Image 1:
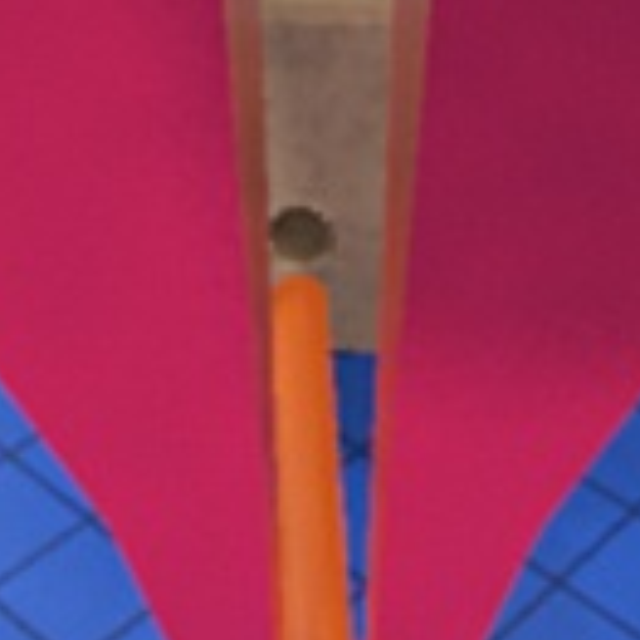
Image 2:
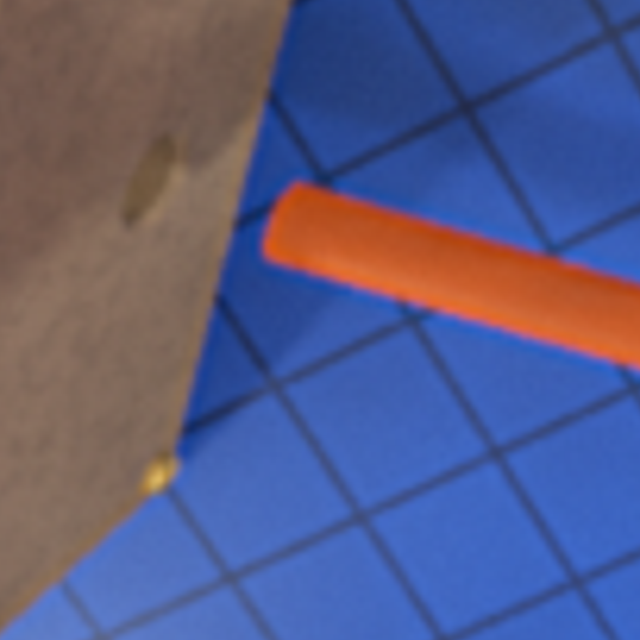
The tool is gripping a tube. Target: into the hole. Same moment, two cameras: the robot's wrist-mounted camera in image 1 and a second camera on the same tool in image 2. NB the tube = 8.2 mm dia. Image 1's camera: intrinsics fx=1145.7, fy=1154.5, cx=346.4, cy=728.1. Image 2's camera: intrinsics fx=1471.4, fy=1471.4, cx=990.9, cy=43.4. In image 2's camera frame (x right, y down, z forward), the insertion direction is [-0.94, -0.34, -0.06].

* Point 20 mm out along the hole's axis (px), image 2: (349, 247)
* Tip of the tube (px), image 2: (285, 221)
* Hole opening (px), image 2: (156, 181)
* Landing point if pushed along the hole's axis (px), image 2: (161, 179)
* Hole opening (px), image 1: (299, 239)
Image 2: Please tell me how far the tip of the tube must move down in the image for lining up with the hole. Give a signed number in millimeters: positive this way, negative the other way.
0
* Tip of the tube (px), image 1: (298, 299)
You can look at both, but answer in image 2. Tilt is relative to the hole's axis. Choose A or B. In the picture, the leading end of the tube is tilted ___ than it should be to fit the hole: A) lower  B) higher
A
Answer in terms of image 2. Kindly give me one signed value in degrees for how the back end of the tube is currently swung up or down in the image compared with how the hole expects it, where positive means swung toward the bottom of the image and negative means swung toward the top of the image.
-2.5°
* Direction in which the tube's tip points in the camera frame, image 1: [-0.06, -0.84, 0.54]
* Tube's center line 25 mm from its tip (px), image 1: (305, 419)
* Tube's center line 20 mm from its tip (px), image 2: (477, 277)
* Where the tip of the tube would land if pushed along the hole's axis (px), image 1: (299, 245)
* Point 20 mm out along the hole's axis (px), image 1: (297, 326)
